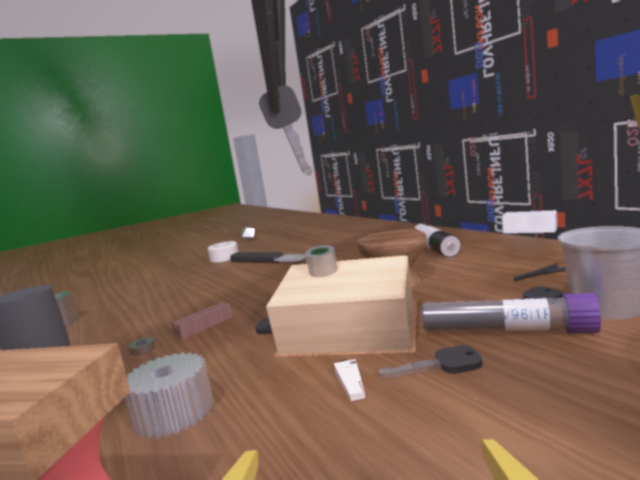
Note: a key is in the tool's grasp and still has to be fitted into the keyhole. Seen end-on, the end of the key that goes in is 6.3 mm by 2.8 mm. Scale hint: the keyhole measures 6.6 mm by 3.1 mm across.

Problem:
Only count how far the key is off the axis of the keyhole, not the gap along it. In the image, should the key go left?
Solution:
Yes
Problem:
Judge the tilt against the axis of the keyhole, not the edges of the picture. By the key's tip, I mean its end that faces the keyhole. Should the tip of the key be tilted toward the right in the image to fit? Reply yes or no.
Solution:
no
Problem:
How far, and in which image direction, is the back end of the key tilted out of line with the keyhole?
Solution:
12° to the left
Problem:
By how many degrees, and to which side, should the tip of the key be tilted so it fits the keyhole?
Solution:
12° to the left
